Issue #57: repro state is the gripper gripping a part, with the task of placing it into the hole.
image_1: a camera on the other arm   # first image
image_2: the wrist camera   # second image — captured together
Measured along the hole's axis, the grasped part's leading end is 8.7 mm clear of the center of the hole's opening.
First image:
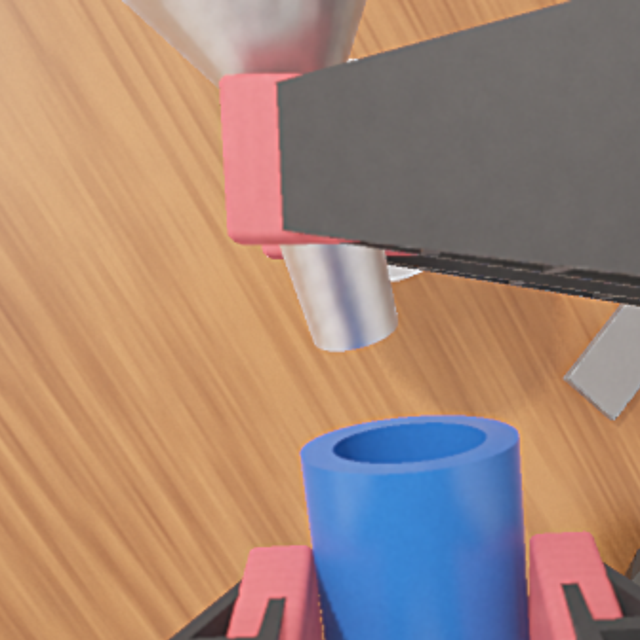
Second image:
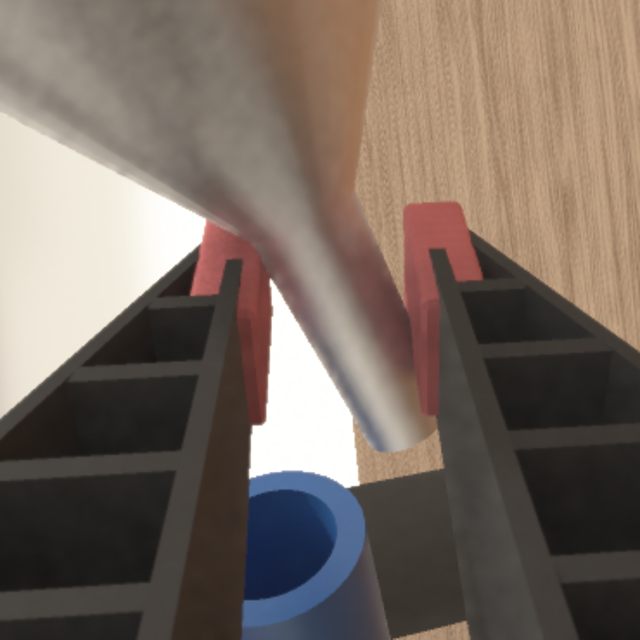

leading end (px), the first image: (356, 331)
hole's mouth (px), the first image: (409, 441)
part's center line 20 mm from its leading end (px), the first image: (305, 148)
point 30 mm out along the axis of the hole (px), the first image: (379, 110)
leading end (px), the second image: (407, 422)
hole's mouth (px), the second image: (269, 541)
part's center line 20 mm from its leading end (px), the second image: (329, 268)
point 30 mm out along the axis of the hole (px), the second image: (204, 310)
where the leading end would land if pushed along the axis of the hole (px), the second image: (418, 483)
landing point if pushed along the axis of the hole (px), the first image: (364, 408)
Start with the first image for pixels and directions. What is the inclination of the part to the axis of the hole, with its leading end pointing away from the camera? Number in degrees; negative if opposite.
14.9
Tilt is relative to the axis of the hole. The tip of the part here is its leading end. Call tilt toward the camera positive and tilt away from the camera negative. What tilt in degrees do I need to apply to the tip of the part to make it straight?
+14.9°
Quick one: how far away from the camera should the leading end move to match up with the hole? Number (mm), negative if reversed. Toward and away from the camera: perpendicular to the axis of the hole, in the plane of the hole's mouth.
-17.1
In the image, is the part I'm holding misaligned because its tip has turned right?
Yes
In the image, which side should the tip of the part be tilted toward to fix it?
Left
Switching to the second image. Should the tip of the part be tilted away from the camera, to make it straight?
Yes
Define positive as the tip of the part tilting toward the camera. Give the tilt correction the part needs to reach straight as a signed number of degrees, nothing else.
-10.2
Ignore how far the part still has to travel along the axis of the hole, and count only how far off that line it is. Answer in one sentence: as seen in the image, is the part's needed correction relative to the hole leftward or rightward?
Its needed correction is leftward.
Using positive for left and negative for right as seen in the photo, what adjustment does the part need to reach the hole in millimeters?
+17.5 mm
